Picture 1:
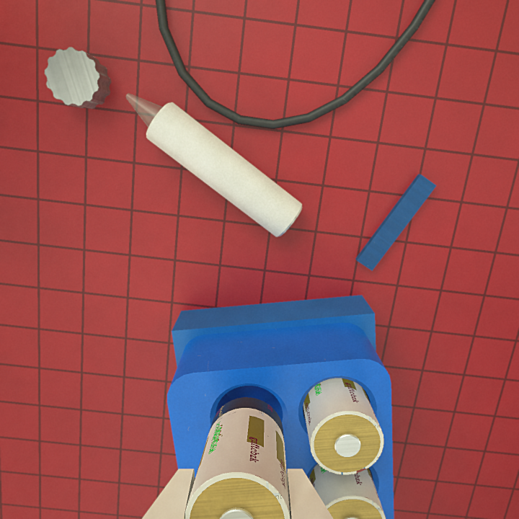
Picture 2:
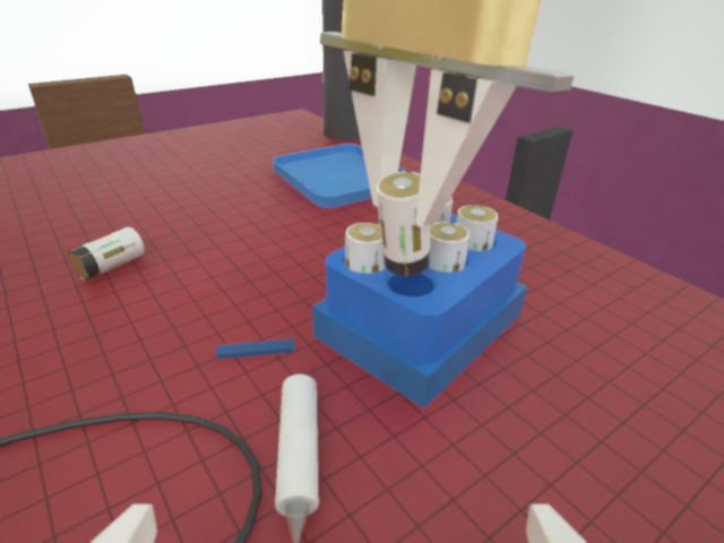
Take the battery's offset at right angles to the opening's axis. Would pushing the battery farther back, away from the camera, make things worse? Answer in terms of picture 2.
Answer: No

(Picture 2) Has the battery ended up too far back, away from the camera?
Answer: No

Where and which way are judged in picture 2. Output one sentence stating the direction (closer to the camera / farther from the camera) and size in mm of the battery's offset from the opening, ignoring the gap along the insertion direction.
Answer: The battery is 4.6 mm closer to the camera.

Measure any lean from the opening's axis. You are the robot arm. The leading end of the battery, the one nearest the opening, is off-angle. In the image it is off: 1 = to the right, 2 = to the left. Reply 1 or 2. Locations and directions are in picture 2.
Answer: 1

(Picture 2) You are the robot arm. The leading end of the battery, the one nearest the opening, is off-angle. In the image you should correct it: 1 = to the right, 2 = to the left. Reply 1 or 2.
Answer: 2

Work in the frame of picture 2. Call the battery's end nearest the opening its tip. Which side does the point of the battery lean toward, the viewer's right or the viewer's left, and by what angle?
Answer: The viewer's right, 6°

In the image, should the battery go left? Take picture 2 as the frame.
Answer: No

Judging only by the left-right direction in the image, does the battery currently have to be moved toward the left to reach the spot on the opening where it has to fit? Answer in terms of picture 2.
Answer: No

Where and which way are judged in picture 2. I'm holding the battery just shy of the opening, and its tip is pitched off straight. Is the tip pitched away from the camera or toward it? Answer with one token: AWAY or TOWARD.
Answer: AWAY
